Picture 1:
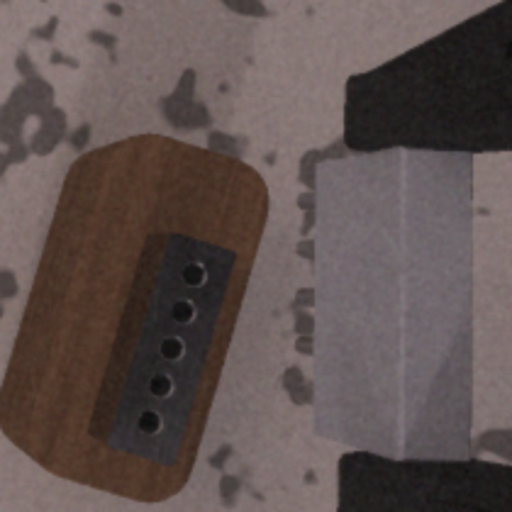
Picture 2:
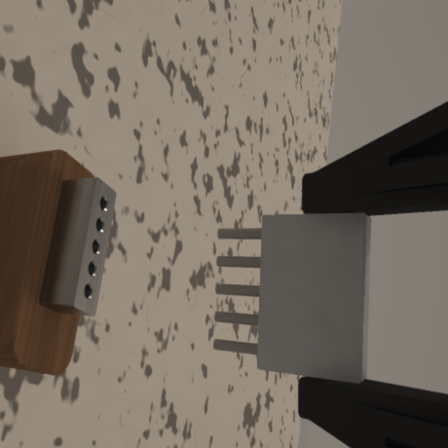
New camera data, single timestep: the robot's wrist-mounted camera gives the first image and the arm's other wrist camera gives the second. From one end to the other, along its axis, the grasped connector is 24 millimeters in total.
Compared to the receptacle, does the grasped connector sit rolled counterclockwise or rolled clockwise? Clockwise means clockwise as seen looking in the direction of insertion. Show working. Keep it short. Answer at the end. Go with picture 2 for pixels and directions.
Across its leading end, its midline runs from (215, 349) to (219, 228)
Matched to the receptacle, that would run from (209, 348) to (224, 231)
So it's rolled about 15° counterclockwise
So: Counterclockwise
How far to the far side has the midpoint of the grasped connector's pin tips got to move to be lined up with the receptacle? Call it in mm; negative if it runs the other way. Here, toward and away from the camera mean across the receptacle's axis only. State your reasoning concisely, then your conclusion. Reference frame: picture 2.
Picture 2: leading end at (217, 288), receptacle at (96, 246)
Picture 1: leading end at (304, 297), receptacle at (172, 348)
Let g be the gap along the axis, d the offset away from picture 2's camera, and s the offset downward in picture 2
s ≈ 7.9 mm
In picture 2 it looks 22.0 mm out along the axis: 0.86 g + 0.51 d - 0.02 s = 22.0
In picture 1 it looks 11.7 mm out along the axis: 0.35 g - 0.91 d - 0.2 s = 11.7
Solving: g = 28.0 mm, d = -3.8 mm
So: 3.8
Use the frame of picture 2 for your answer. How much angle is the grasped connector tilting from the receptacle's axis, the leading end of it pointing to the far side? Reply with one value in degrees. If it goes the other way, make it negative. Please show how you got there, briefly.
If it were straight, the grasped connector would be seen about 70° from end-on
It's seen about 71° from end-on
Its back end leans 71 - 70 = 1° to the far side, so its leading end points to the near side
So: -1
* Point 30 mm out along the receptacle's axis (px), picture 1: (278, 373)
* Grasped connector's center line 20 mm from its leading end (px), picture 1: (413, 302)
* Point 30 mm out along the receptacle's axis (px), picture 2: (235, 246)
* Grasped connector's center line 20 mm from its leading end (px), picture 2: (341, 296)
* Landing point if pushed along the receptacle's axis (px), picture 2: (86, 282)
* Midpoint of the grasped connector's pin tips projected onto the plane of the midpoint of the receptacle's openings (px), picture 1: (200, 288)
